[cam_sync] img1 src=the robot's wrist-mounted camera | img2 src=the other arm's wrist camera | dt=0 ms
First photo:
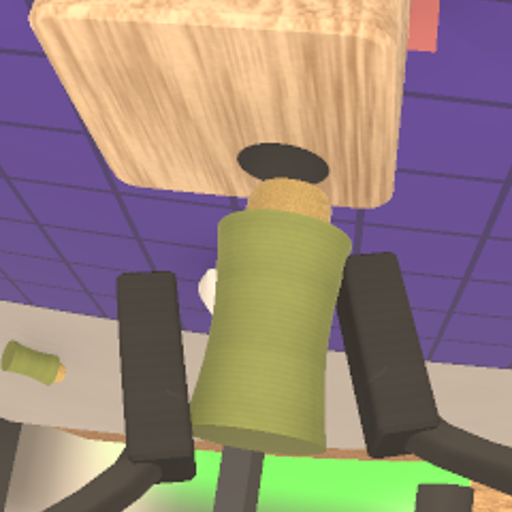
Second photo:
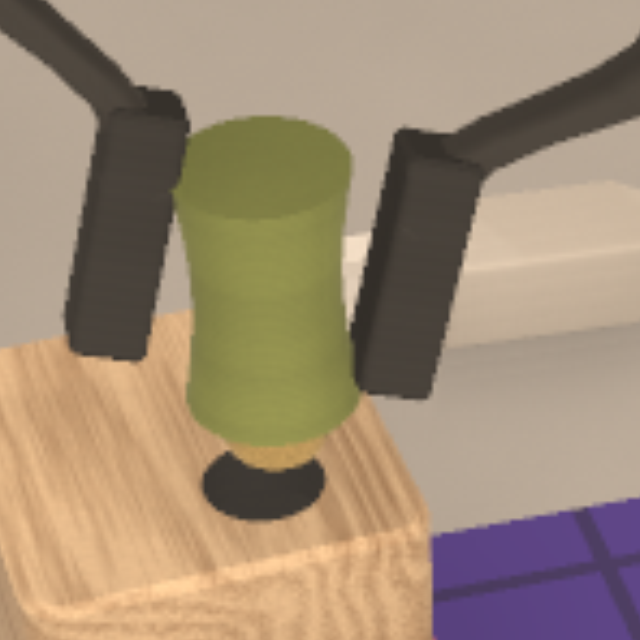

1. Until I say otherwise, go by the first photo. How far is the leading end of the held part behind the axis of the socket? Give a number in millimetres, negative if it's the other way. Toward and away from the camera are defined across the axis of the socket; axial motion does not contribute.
-0.8

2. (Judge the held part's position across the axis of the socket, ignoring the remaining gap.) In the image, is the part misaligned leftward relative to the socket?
No
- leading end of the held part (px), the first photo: (291,194)
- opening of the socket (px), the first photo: (283,165)
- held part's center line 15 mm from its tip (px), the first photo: (272,317)
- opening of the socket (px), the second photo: (263,481)
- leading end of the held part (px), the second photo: (277,439)
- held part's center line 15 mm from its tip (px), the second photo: (268,303)
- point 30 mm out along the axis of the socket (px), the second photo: (243,203)
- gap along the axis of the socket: 3.9 mm
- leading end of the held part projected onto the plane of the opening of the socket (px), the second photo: (279,473)
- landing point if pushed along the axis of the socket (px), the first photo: (296,164)
